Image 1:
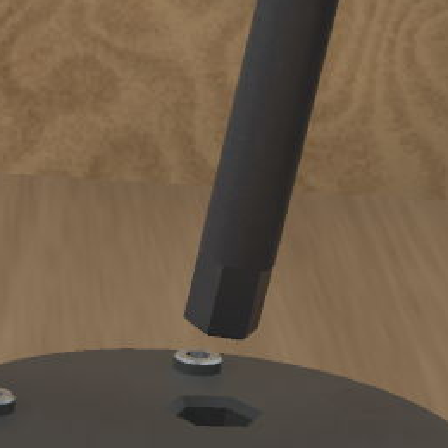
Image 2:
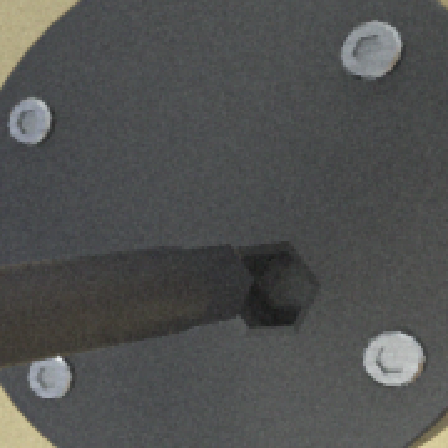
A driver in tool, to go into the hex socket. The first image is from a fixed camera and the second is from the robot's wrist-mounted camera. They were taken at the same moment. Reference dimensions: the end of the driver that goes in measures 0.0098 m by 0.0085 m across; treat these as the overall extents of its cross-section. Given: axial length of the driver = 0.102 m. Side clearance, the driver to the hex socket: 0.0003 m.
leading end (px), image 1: [219, 326]
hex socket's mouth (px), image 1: [213, 410]
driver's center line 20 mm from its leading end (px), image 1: [254, 183]
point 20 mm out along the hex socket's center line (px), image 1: [225, 263]
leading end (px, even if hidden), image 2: [215, 282]
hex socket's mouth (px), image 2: [264, 290]
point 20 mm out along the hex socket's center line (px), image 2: [201, 293]
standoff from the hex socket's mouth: 12.2 mm
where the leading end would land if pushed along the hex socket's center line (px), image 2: [253, 281]
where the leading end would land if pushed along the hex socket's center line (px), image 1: [212, 415]
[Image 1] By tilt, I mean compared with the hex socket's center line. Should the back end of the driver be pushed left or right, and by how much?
Left, 8°
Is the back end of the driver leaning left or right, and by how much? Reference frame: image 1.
Right, 8°
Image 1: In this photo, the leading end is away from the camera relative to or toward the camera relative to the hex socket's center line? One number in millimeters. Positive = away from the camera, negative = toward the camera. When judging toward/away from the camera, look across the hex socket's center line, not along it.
-1.8
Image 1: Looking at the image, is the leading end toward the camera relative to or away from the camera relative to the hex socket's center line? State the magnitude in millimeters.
toward, 1.8 mm
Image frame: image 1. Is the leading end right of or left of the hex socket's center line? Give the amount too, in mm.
0.0 mm
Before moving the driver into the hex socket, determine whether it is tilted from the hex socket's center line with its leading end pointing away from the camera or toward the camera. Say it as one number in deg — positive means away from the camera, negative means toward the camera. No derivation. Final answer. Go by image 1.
4
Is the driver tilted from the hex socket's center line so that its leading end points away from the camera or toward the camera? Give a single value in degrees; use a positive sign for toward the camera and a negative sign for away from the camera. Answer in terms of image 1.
-4
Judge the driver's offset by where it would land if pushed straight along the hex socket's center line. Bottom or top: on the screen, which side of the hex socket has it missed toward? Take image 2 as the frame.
top
